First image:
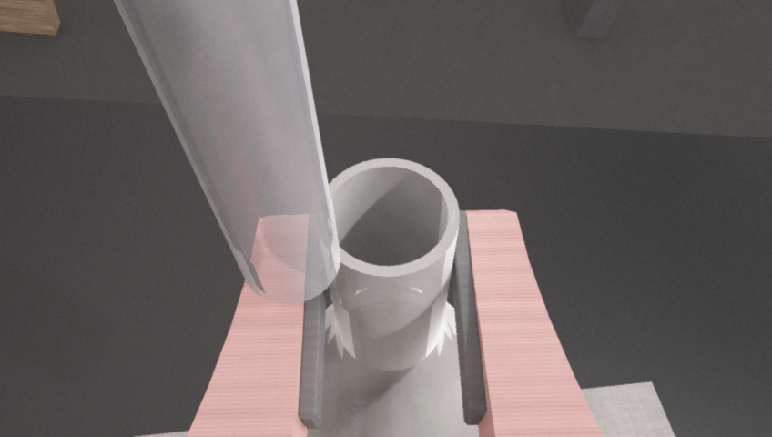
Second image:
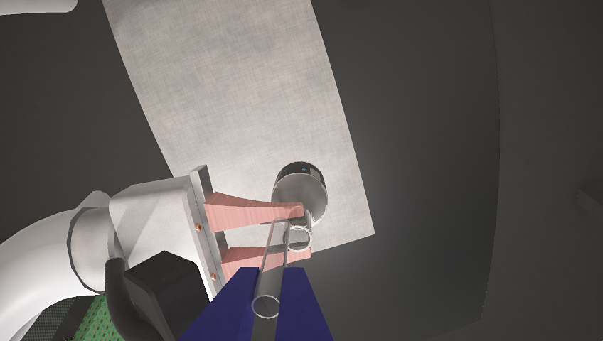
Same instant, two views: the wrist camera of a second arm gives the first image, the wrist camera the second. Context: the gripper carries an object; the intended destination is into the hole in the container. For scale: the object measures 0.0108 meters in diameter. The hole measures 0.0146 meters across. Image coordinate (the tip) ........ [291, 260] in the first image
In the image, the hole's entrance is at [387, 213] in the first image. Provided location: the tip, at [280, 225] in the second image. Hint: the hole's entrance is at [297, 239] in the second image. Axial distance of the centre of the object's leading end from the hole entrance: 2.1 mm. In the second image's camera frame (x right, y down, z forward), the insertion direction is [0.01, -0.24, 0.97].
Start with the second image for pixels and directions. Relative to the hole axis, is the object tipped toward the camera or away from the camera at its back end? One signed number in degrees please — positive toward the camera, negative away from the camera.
+1
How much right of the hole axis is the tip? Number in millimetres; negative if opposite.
-10
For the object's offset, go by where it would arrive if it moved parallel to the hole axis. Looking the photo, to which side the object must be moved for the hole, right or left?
Right
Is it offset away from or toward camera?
Toward
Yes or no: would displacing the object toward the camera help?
No
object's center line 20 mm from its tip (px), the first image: [253, 138]
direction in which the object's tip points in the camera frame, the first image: [0.02, 0.56, 0.83]
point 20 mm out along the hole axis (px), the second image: [296, 255]
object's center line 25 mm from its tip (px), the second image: [277, 245]
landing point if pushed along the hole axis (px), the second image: [281, 224]
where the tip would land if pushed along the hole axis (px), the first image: [294, 269]
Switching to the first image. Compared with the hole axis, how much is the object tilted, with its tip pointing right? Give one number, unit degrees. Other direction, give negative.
+1
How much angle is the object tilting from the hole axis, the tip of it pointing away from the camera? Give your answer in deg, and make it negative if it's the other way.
0
